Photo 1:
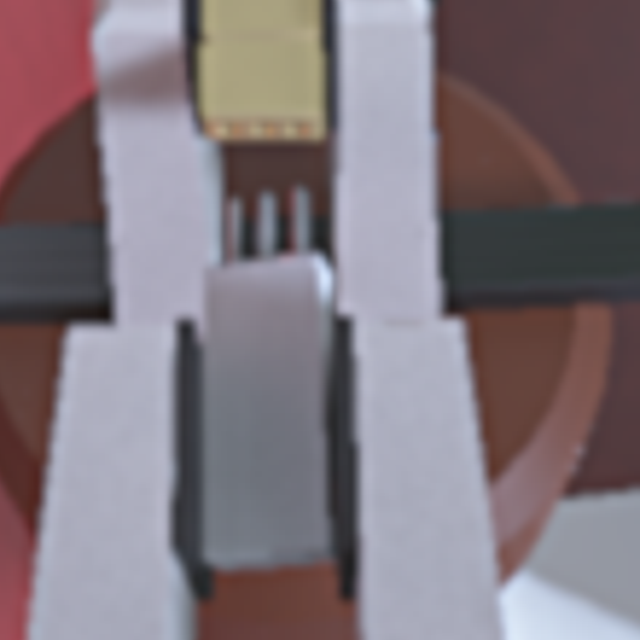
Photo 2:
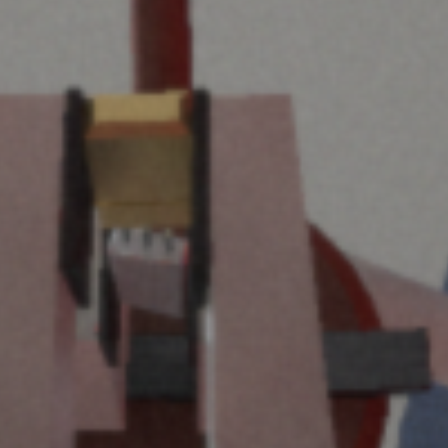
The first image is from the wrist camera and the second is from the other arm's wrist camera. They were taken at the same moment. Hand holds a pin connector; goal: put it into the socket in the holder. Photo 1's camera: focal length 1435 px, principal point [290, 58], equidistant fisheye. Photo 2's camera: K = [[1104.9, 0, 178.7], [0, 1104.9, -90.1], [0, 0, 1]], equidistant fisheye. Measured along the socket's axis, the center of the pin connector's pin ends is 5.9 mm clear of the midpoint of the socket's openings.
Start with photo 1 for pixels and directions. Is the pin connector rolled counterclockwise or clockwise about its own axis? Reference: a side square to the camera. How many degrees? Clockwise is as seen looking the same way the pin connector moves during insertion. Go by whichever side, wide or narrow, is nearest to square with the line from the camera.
Can't tell exactly from this view: probably between 6.0° clockwise and 28.0° counterclockwise. I'd look again from closer, or from another side.
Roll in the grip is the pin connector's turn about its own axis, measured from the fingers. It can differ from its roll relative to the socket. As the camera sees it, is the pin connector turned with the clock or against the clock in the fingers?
against
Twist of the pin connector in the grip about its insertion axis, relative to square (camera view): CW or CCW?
CCW
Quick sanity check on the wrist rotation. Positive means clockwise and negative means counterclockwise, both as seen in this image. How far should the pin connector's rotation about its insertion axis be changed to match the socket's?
16.8°
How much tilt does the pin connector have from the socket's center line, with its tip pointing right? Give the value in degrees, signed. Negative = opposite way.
0.2
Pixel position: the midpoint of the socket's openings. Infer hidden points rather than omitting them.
[262, 129]
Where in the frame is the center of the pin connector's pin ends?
[265, 197]
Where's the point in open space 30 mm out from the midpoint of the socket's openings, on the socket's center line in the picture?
[271, 513]
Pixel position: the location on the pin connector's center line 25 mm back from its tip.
[271, 526]
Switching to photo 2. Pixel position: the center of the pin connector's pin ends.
[146, 227]
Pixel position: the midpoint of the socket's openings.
[145, 210]
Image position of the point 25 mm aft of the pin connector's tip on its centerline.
[152, 293]
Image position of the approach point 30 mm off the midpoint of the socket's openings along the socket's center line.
[152, 291]
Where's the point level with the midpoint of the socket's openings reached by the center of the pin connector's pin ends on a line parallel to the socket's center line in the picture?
[144, 208]
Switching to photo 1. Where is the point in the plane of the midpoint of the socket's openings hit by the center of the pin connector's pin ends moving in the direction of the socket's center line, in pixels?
[264, 128]
